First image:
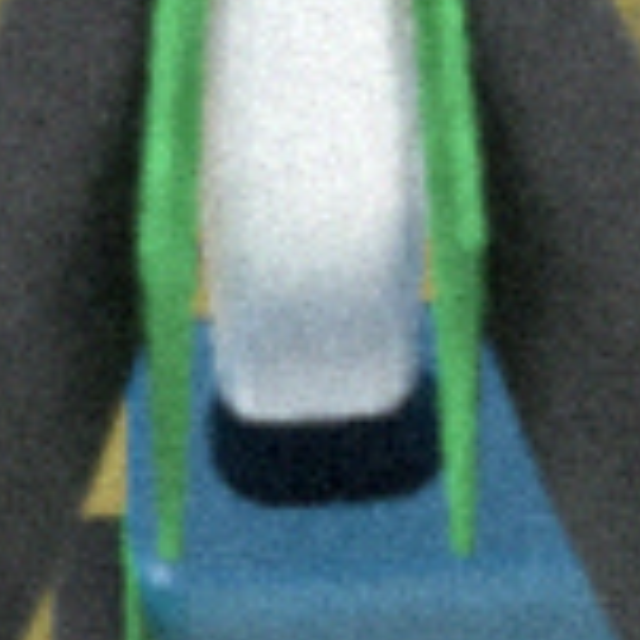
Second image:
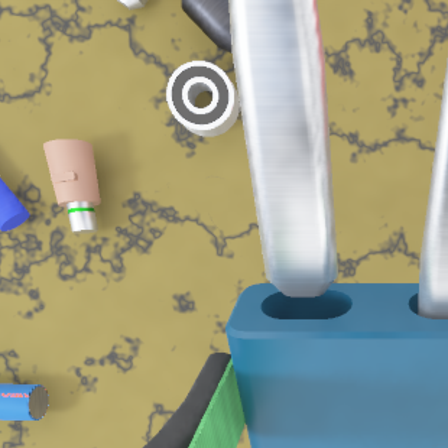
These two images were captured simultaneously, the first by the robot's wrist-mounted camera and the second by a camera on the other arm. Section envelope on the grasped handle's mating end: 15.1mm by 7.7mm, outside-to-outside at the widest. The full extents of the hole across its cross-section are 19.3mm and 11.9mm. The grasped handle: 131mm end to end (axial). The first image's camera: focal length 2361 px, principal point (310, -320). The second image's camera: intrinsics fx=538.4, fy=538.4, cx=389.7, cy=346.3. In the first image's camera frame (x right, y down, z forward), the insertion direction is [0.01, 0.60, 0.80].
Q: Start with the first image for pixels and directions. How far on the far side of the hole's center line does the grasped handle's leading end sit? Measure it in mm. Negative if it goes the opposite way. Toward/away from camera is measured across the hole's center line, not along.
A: +3

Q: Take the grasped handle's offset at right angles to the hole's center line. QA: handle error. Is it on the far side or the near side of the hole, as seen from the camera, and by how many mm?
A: Far side, 3 mm

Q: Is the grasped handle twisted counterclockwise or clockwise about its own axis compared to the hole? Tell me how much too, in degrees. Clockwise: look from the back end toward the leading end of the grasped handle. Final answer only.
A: 0 deg

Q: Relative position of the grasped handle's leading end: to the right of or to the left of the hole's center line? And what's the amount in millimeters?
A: left, 1 mm

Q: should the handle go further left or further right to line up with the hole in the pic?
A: further right

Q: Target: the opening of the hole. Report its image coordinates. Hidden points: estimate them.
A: (330, 428)

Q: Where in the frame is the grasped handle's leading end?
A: (317, 386)

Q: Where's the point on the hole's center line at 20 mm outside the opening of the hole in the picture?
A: (329, 330)

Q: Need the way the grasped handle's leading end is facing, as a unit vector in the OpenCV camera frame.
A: [0.01, 0.60, 0.80]

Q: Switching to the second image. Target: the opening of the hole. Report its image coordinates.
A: (306, 304)

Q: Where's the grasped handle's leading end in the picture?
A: (304, 291)

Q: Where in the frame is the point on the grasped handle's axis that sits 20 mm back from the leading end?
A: (294, 200)

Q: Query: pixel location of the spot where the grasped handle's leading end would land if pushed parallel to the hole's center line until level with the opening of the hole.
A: (304, 297)

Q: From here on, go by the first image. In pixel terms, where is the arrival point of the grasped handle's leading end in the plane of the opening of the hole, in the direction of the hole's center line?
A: (317, 393)
